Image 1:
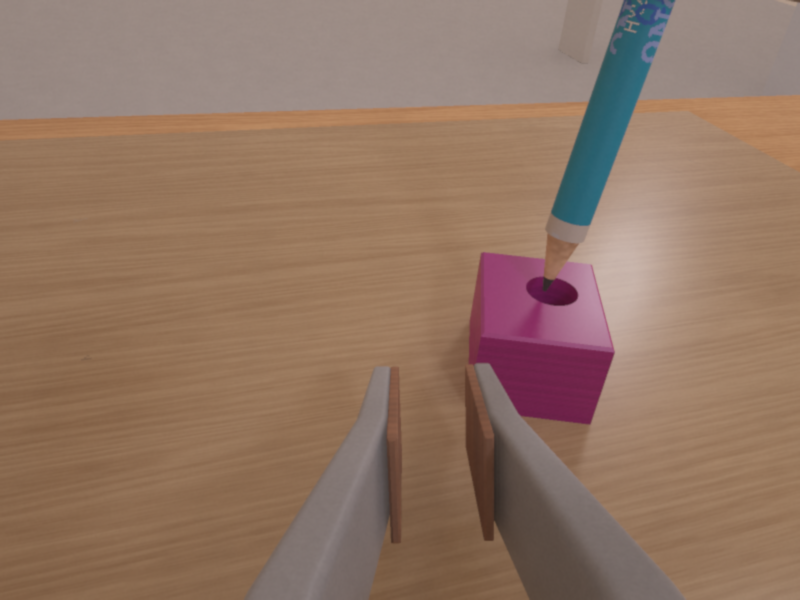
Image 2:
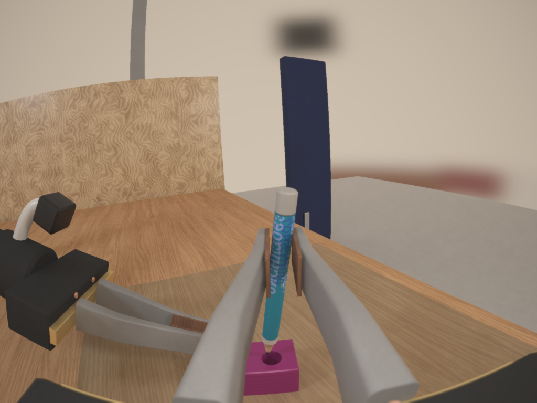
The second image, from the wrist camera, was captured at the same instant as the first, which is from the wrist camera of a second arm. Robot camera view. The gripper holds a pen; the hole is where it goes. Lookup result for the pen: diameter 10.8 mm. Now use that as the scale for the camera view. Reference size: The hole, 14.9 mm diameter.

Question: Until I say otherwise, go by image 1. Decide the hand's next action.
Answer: Swing the pen's upper end 5.6° left and 8.6° towards the camera, pivoting on its bottom. Shift the pen 2.1 mm right and 3.1 mm away from the camera. Then slide it straight in.
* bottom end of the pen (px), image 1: (544,290)
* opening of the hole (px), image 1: (552,290)
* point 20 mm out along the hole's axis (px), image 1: (567,228)
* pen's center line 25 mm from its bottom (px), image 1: (574,207)
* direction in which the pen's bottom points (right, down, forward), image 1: [-0.21, 0.86, 0.47]
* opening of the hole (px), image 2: (271,357)
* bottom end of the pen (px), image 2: (267,354)
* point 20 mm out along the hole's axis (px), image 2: (270,338)
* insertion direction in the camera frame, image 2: [0.05, 0.97, 0.22]
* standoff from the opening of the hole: 1.5 mm
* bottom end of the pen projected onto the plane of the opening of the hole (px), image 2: (267,355)
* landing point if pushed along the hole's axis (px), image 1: (543,294)
